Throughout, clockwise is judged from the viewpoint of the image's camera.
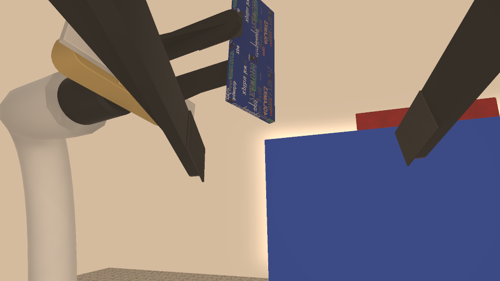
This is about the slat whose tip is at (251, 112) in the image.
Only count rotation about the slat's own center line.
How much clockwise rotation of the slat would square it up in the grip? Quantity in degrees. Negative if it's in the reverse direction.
15.2
